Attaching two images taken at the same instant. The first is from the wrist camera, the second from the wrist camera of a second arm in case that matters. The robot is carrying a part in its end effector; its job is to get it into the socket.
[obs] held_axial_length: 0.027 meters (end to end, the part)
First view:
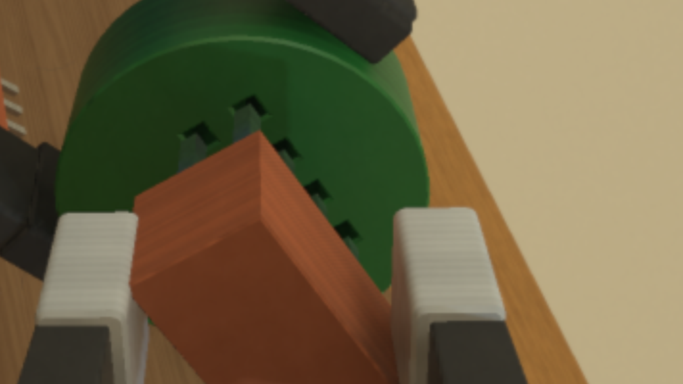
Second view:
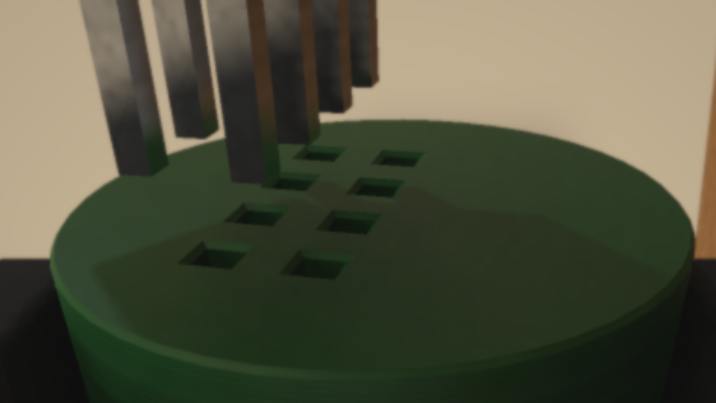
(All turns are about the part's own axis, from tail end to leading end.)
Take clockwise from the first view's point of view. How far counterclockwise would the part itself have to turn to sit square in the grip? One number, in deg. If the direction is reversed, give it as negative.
-31.2

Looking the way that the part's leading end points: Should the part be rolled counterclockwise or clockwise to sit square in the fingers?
Clockwise

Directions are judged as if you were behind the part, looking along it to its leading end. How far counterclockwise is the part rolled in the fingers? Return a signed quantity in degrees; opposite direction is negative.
31.2
